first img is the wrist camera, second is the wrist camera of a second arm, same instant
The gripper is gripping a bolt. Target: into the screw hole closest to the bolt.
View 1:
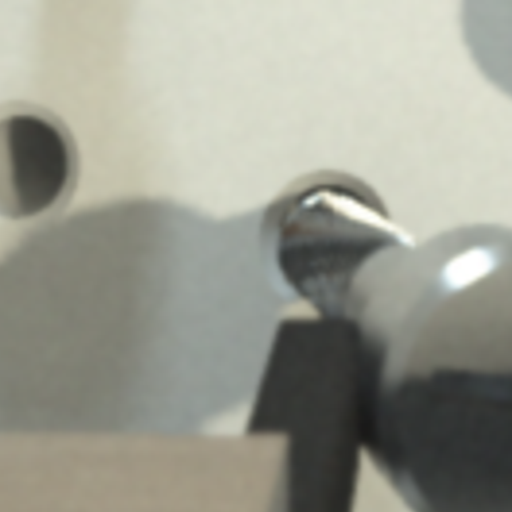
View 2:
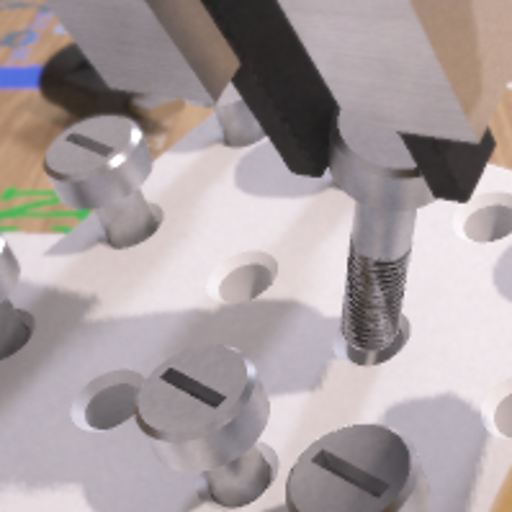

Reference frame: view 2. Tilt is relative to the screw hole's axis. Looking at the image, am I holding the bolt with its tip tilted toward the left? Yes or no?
Yes
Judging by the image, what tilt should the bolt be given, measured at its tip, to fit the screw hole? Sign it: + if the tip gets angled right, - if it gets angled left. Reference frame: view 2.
16°
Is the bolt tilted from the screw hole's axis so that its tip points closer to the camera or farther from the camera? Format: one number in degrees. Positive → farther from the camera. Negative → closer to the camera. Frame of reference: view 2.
15
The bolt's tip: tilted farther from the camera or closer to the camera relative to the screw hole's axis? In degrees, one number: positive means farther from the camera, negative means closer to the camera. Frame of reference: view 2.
15
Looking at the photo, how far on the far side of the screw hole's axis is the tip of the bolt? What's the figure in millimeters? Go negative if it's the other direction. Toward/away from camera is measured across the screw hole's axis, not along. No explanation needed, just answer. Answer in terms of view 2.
0
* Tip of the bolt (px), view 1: (323, 244)
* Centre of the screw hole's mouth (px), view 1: (325, 240)
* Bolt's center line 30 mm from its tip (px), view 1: (452, 344)
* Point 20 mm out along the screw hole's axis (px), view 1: (288, 311)
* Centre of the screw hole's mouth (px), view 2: (371, 336)
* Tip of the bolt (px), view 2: (369, 329)
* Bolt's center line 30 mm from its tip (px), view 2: (389, 184)
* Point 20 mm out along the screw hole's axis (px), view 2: (330, 229)
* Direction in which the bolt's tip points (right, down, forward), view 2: [-0.14, 0.66, 0.74]
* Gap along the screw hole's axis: 2 mm
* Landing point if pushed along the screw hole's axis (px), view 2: (372, 336)
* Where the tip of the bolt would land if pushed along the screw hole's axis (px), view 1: (326, 240)
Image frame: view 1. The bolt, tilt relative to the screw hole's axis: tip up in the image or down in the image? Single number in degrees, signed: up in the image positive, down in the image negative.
-1
